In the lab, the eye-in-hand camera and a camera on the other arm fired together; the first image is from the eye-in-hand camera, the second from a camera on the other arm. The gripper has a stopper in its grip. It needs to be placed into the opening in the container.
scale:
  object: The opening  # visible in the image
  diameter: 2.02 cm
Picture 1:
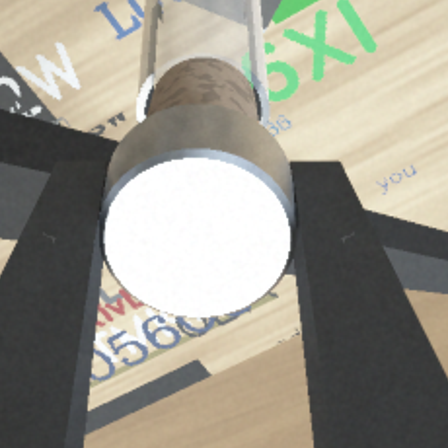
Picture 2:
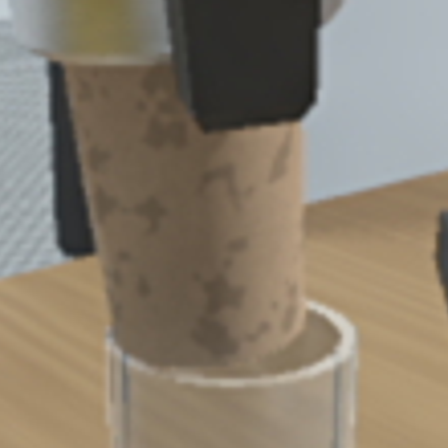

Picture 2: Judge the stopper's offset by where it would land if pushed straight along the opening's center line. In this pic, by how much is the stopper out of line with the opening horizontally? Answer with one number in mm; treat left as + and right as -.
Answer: +2.1 mm
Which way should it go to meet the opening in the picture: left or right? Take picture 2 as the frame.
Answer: Right
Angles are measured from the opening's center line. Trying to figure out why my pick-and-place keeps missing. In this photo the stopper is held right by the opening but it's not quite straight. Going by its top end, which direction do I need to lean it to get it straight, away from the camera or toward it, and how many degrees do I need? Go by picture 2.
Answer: Away from the camera, 2.4°
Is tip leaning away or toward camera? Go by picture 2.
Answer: away
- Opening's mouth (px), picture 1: x=203, y=112
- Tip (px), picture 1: x=203, y=104
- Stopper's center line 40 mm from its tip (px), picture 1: x=197, y=226
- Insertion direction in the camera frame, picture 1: [0.00, -0.57, 0.82]
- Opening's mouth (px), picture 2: x=230, y=334
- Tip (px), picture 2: x=208, y=325
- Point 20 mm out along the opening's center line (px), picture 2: x=231, y=122
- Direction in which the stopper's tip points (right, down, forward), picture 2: [0.10, 0.93, 0.36]
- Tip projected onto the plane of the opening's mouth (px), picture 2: x=208, y=335
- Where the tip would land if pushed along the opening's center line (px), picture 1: x=203, y=101
